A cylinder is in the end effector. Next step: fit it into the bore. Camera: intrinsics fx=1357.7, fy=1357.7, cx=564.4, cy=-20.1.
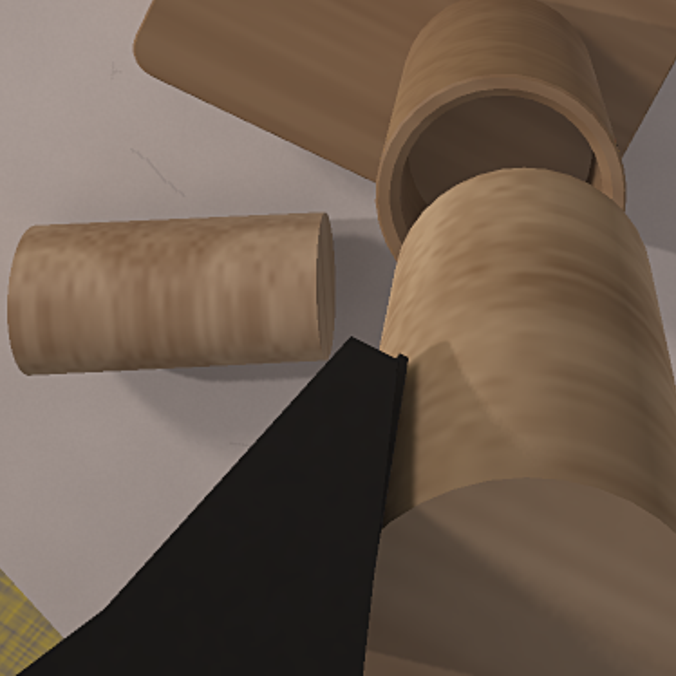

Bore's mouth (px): x=501, y=196
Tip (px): x=523, y=288
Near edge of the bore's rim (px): x=497, y=98
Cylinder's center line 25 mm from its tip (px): x=524, y=413
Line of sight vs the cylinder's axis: 26 degrees
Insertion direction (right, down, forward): [-0.05, -0.18, 0.98]
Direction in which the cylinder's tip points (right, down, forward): [-0.03, -0.24, 0.97]
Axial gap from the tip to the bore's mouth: 40.9 mm
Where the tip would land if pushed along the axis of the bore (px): x=516, y=170
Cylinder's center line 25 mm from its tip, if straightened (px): x=530, y=398
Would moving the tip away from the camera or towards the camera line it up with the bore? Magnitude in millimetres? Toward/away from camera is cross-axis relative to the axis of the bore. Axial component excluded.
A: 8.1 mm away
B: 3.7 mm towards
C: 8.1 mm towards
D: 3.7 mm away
D
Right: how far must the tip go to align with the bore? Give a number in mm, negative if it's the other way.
-2.2
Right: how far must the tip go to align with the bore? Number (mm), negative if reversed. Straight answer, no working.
-2.2
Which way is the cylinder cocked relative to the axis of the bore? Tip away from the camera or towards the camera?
Towards
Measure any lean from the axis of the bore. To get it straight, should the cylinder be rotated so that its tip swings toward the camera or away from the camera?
Away from the camera
